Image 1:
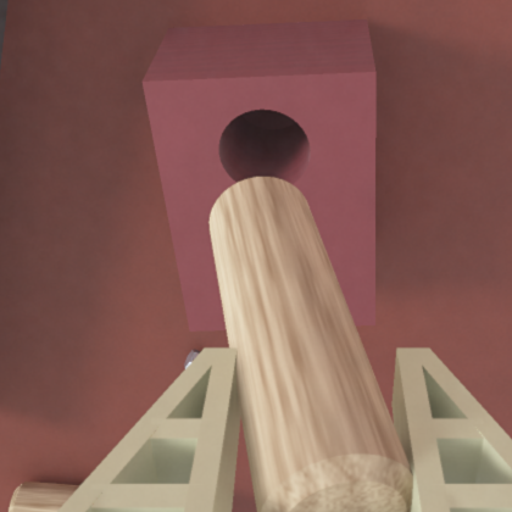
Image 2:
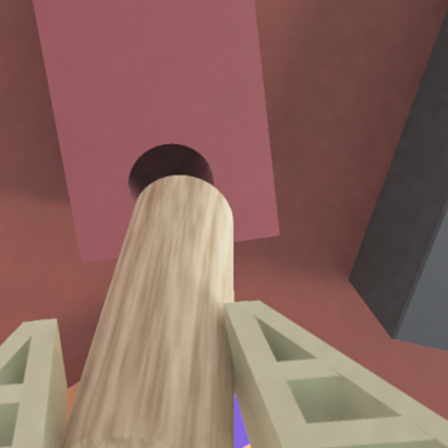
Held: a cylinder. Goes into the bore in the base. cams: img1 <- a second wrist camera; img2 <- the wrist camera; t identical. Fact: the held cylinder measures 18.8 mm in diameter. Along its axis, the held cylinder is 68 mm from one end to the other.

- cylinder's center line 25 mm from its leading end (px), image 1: (280, 296)
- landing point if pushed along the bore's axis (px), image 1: (265, 161)
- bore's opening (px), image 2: (170, 183)

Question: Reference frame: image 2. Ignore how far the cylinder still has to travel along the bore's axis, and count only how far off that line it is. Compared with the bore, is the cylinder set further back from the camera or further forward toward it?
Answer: Further forward
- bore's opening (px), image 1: (264, 152)
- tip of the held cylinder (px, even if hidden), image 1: (258, 216)
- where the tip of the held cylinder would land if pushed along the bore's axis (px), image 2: (169, 175)
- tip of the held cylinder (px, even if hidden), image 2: (182, 216)
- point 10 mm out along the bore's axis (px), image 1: (261, 175)
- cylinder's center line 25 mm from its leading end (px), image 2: (172, 286)
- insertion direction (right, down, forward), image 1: [0.00, -0.59, 0.81]

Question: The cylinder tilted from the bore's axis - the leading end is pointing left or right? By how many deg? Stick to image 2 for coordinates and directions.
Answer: 12 degrees right

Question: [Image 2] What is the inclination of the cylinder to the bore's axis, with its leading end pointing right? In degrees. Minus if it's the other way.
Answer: 12
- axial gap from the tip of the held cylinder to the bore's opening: 22 mm
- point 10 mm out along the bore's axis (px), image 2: (176, 201)
